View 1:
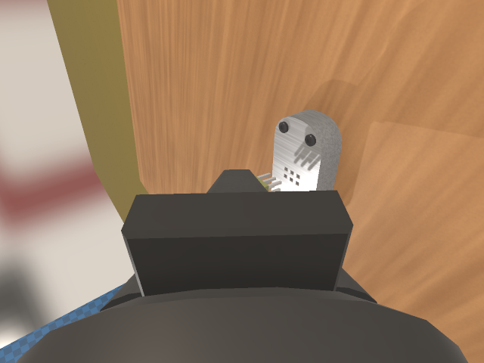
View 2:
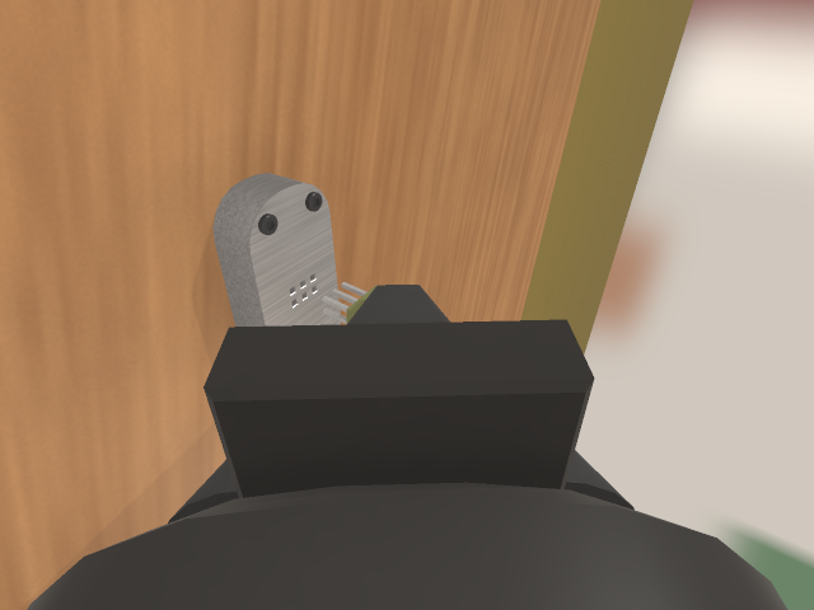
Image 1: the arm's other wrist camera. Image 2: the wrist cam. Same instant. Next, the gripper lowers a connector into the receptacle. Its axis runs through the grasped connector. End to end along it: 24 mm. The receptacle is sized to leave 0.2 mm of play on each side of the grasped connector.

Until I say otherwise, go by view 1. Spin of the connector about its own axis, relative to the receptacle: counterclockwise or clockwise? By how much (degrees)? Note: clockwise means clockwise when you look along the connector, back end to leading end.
0 deg
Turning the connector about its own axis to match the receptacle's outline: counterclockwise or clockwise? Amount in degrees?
0 deg
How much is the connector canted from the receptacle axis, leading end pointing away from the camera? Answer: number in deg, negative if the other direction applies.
+2
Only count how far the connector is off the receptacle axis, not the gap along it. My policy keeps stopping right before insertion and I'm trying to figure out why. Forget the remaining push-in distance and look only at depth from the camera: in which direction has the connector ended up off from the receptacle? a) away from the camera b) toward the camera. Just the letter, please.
a
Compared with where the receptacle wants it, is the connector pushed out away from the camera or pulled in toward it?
Pushed out
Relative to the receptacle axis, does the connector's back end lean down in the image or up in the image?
up
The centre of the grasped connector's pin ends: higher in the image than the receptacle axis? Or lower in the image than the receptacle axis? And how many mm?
1.0 mm higher
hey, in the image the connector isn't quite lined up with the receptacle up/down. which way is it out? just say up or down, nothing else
up
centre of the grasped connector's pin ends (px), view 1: (274, 181)
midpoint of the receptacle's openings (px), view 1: (291, 176)
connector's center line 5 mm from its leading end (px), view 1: (265, 185)
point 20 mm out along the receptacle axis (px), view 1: (254, 194)
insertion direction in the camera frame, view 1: [0.80, -0.35, 0.49]
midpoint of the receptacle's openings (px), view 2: (304, 290)
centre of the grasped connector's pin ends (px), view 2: (333, 297)
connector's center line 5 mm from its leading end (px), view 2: (350, 304)
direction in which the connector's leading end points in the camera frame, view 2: [-0.85, -0.37, 0.39]
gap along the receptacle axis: 8.1 mm
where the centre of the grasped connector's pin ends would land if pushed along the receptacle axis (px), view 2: (308, 286)
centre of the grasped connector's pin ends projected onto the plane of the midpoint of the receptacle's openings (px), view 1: (289, 175)
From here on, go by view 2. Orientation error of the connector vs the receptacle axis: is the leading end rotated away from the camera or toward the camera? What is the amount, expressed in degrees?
5 deg toward
